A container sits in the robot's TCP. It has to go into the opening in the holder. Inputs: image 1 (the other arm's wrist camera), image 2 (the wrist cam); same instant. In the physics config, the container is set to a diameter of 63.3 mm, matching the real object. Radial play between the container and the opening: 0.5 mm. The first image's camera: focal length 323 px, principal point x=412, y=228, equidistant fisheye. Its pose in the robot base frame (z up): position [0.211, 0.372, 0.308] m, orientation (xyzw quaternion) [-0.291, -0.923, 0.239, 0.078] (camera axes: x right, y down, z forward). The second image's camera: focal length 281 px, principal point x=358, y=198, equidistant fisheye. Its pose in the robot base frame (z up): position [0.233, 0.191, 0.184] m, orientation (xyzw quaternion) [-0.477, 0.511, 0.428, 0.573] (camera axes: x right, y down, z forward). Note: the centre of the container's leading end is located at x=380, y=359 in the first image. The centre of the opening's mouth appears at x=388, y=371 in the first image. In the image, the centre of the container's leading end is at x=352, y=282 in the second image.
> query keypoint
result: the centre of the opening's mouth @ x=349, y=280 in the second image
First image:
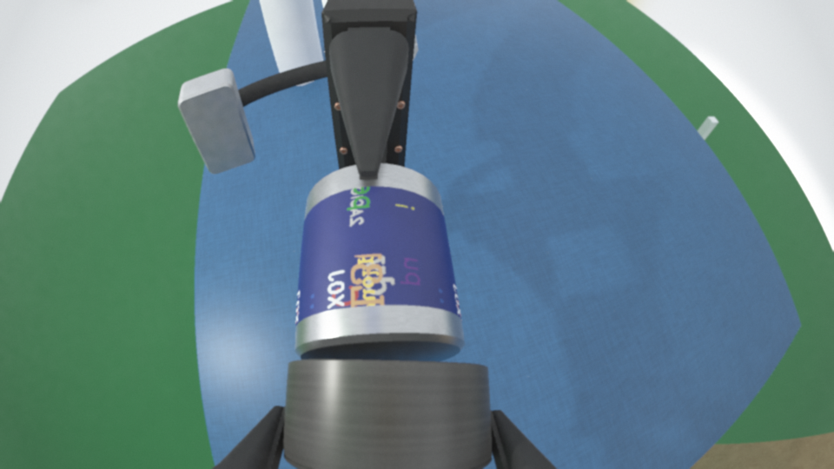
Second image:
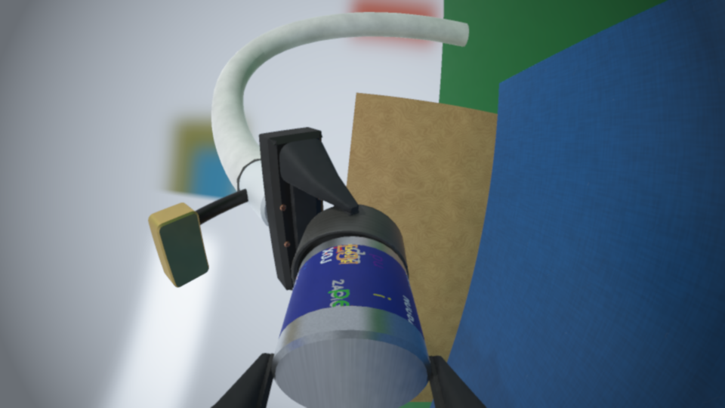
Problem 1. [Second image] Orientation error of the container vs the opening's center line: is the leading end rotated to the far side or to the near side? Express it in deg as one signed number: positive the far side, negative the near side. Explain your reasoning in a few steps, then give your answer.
If it were straight, the container would be seen about 42° from end-on
It's seen about 37° from end-on
Its tail end leans 42 - 37 = 5° to the near side, so its leading end points to the far side
=> +5

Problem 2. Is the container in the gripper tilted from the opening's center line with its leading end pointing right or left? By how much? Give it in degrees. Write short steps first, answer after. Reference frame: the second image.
Leading end at x=352, y=282
50 mm back along its center line: x=351, y=349
If it were straight, that would be at x=345, y=354
The difference has a component of 5.3 px right
At about 2.27 px/mm, that's 5.3 / 2.27 = 2.3 mm
Its tail end leans asin(2.3 / 50) = 3° that way, so its leading end points left
=> 3 deg left

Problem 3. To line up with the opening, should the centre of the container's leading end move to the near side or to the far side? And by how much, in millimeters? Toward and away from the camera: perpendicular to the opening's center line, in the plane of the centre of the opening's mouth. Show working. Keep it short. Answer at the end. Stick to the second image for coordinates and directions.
The second image: leading end at x=352, y=282, opening at x=349, y=280
The first image: leading end at x=380, y=359, opening at x=388, y=371
Let g be the gap along the axis, d the offset away from the second image's camera, and s the offset to the right in the second image
s ≈ 2.0 mm
In the second image it looks 1.0 mm out along the axis: 0.66 g + 0.75 d - 0.01 s = 1.0
In the first image it looks 4.6 mm out along the axis: 1.0 g + 0.01 d - 0.08 s = 4.6
Solving: g = 4.8 mm, d = -2.9 mm
=> 2.9 mm to the far side
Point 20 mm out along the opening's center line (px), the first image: x=388, y=319
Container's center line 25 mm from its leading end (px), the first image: x=377, y=297
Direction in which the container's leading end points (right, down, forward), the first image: [0.09, 0.83, -0.54]
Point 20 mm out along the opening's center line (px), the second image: x=346, y=304
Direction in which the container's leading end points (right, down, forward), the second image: [-0.01, -0.34, 0.94]
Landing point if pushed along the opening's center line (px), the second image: x=353, y=277
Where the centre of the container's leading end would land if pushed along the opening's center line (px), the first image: x=380, y=371

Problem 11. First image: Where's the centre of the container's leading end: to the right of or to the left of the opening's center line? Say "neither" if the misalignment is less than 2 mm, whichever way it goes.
Left

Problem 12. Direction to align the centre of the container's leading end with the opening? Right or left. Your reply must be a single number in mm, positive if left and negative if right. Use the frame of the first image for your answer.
-2.8
